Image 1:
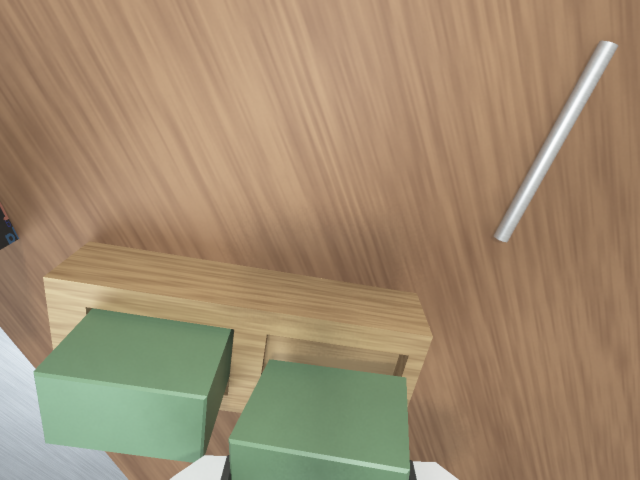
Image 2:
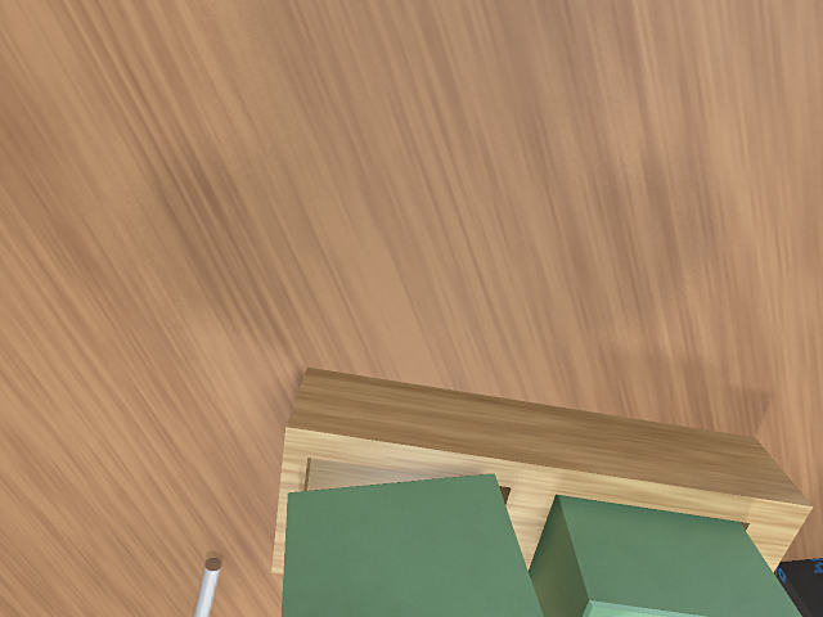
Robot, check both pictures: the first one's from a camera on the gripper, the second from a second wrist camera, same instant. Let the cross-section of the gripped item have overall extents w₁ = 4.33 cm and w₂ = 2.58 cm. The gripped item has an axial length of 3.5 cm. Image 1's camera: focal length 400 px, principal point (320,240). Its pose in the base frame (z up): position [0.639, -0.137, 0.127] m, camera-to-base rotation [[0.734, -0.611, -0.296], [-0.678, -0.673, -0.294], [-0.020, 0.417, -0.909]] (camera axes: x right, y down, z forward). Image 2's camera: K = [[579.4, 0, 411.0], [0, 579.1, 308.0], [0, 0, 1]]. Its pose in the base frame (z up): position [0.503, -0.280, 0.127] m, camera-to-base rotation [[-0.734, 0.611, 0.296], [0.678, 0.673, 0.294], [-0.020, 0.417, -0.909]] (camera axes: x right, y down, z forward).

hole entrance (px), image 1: (330,378)
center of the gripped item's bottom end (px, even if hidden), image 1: (334,400)
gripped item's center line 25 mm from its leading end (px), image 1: (321,463)
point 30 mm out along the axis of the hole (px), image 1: (330,461)
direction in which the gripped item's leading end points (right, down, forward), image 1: [0.18, -0.30, 0.94]
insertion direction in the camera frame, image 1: [0.02, -0.42, 0.91]
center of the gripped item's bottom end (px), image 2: (392,521)
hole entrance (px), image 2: (400,520)
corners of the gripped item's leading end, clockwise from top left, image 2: (291,492), (490,473), (480,546), (300,565)
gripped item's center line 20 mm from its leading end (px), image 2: (404,607)
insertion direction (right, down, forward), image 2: [0.02, -0.42, 0.91]
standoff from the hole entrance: 5.0 mm
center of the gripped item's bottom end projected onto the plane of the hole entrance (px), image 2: (393,504)
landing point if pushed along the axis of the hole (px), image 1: (334,389)
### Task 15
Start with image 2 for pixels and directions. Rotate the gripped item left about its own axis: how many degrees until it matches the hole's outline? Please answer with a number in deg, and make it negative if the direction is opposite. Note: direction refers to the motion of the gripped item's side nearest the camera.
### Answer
-9
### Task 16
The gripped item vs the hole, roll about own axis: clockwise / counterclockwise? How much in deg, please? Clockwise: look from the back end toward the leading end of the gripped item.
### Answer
counterclockwise, 9°
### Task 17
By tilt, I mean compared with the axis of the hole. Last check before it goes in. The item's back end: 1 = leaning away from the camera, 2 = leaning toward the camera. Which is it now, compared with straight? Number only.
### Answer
1
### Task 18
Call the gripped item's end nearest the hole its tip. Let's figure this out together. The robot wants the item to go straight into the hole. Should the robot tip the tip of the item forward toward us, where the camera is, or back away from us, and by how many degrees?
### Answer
Back away from us, 7 degrees.
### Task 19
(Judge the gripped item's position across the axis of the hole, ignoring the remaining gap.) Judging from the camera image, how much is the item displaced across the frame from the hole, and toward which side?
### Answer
1.7 mm toward the left
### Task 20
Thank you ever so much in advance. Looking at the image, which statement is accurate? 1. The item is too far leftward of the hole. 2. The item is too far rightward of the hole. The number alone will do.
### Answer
1
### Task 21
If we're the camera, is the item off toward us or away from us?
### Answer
toward us
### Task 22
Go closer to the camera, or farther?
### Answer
Farther.
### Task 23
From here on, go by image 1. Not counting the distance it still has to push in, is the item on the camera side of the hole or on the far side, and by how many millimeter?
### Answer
On the far side, 4.6 mm.
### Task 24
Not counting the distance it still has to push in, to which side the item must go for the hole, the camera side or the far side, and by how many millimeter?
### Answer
To the camera side, 4.6 mm.
